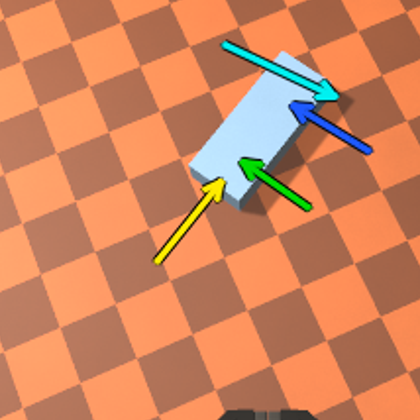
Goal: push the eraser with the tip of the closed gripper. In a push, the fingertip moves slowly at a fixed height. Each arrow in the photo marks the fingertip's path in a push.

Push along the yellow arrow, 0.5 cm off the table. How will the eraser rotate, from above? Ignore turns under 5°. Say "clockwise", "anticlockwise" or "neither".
neither
